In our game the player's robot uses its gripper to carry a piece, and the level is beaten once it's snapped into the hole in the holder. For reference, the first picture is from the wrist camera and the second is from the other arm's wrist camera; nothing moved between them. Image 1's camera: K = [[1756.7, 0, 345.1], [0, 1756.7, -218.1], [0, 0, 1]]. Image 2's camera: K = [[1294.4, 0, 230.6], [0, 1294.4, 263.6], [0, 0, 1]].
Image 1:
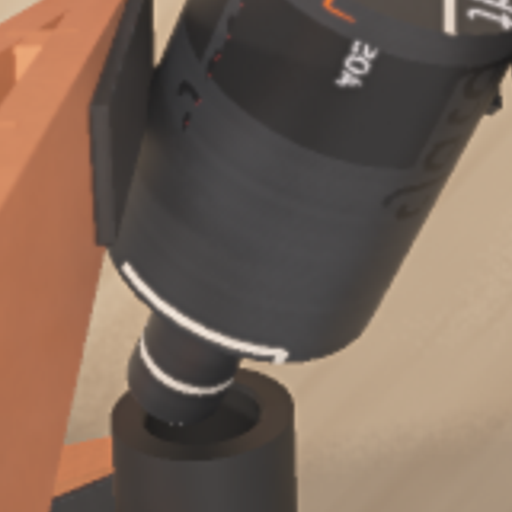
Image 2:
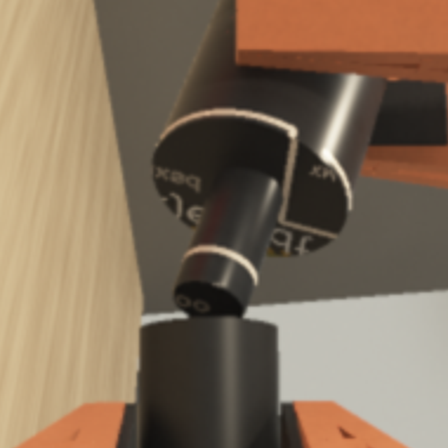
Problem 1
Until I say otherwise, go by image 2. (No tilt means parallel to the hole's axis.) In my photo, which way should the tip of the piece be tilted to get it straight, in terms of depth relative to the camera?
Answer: Away from the camera
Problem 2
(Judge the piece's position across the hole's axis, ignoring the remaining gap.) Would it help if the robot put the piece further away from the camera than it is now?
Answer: Yes
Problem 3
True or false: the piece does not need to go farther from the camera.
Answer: False
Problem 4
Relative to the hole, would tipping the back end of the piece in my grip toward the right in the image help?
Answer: No
